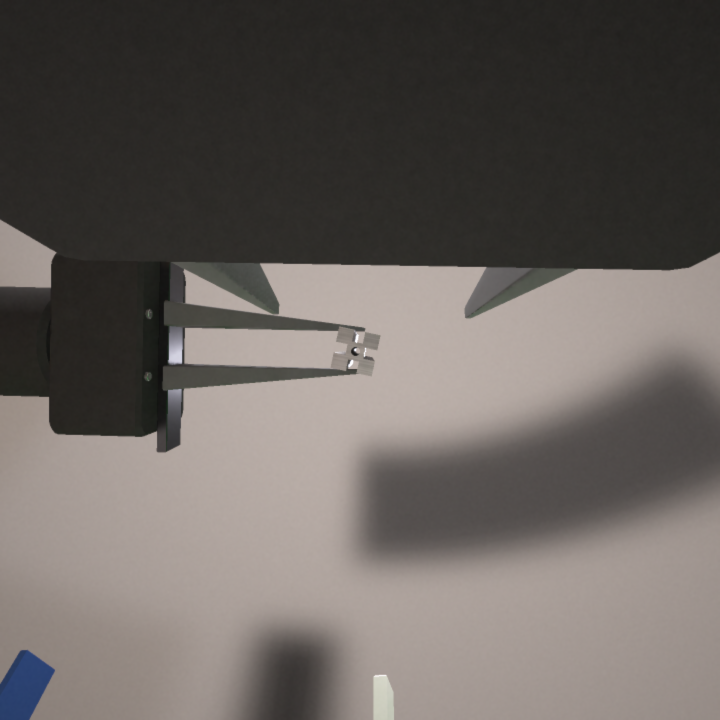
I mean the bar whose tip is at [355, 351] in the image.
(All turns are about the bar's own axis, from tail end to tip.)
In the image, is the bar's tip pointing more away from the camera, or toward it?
toward

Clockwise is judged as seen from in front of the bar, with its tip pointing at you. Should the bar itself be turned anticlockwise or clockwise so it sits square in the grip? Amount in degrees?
10.6° anticlockwise

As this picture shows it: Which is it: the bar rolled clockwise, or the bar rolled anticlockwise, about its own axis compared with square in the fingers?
clockwise

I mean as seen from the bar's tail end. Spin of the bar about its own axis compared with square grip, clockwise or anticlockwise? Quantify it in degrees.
10.6° anticlockwise
